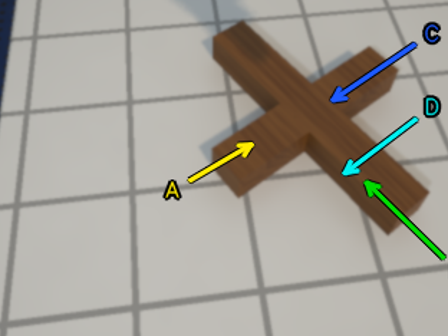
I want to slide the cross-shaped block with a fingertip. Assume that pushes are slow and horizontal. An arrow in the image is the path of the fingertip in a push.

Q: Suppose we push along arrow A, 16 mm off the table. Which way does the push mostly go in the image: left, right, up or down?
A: right

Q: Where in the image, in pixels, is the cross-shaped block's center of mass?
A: [308, 117]

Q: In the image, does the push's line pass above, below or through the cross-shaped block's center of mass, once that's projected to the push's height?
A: Through it

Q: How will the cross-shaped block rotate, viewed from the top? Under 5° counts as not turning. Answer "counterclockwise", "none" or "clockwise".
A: none
